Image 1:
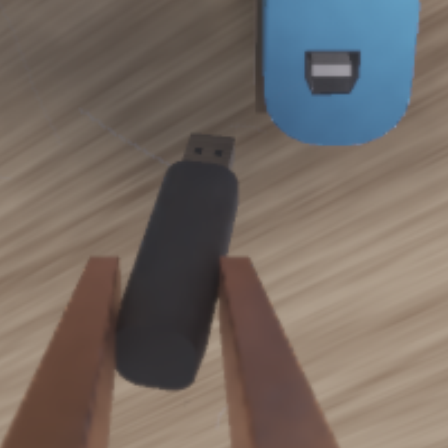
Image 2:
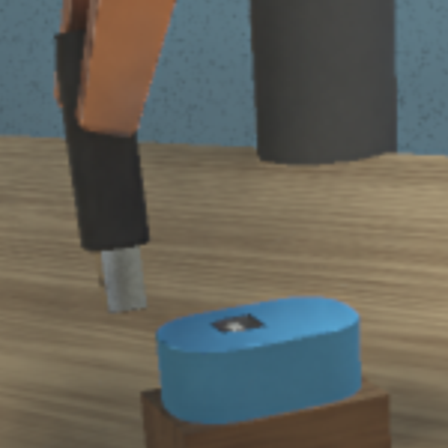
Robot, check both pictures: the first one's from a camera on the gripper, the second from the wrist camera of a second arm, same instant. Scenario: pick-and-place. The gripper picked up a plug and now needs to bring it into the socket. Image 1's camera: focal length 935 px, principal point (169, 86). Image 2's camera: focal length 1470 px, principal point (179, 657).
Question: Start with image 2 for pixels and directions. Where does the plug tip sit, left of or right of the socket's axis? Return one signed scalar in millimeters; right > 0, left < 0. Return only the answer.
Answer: -21.2
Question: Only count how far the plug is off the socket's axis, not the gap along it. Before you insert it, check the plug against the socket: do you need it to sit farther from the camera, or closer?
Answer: Closer
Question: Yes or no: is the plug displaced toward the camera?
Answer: No
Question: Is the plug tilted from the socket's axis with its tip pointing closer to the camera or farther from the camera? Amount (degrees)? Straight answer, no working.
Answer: 7° closer
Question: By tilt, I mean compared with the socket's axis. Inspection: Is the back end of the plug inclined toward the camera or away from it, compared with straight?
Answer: The back end is inclined 7° away from the camera.
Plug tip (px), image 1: (212, 151)
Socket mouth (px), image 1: (331, 72)
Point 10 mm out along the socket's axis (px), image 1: (337, 103)
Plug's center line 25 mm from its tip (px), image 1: (188, 239)
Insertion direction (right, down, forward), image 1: [0.07, -0.50, 0.86]
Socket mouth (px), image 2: (237, 324)
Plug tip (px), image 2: (124, 309)
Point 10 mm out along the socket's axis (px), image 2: (233, 270)
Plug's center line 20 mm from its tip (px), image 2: (110, 203)
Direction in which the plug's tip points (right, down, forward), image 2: [0.12, 0.92, 0.37]
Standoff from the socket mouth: 0.6 mm
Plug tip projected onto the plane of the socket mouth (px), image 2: (124, 312)
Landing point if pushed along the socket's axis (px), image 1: (212, 149)
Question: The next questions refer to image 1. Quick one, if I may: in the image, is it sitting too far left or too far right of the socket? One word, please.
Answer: left
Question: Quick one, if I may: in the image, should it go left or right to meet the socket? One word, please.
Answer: right
